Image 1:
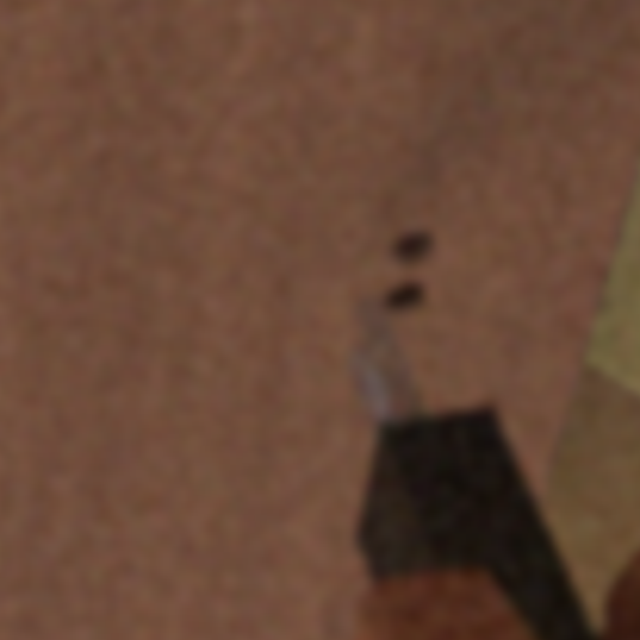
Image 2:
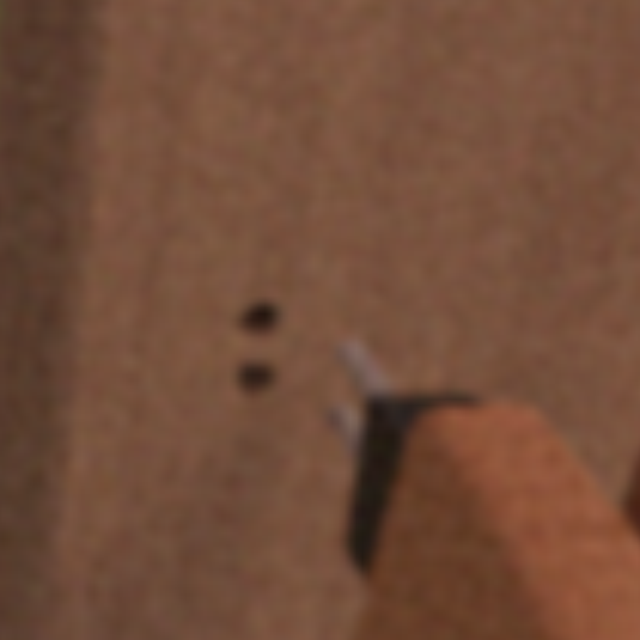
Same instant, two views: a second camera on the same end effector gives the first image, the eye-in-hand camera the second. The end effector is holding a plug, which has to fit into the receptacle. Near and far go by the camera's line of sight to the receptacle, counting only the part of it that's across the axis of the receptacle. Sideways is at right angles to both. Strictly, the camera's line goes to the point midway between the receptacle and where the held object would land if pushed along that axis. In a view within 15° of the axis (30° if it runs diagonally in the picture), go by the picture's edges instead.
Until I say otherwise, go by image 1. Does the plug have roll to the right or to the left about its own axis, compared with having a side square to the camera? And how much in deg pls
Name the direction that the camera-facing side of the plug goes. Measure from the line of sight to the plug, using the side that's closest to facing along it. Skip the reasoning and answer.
20° right
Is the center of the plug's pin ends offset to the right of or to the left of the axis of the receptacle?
left
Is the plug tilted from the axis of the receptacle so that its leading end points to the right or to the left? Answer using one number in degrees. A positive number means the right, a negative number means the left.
0
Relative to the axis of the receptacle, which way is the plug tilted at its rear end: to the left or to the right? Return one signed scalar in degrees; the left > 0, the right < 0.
0
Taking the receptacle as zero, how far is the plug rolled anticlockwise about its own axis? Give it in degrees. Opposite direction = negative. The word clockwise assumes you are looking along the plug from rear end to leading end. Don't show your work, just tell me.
0
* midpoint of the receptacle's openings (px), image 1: [411, 273]
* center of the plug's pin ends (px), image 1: [362, 331]
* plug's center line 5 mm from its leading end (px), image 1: [411, 448]
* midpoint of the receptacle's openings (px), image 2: [257, 351]
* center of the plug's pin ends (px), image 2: [343, 384]
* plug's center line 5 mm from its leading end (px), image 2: [394, 455]
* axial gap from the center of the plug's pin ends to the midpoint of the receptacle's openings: 2 mm
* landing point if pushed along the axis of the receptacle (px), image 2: [321, 353]
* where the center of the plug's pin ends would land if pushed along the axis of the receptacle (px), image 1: [341, 280]
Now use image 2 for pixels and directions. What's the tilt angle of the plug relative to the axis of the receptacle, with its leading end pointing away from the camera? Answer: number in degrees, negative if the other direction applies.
0
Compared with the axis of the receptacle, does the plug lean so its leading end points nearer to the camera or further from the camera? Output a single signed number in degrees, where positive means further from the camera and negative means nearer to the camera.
0
